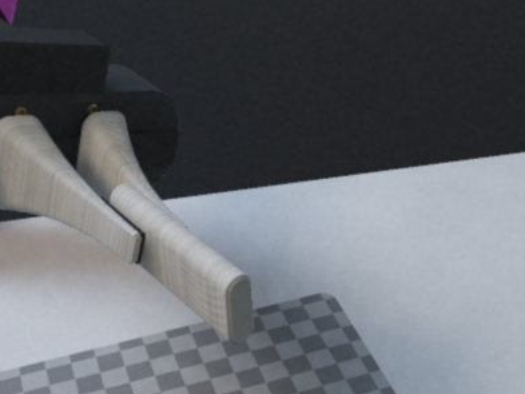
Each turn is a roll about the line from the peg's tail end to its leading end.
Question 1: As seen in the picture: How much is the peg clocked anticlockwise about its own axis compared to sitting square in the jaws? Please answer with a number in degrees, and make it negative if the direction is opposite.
+17
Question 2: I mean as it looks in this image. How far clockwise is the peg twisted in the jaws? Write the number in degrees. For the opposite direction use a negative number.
-17
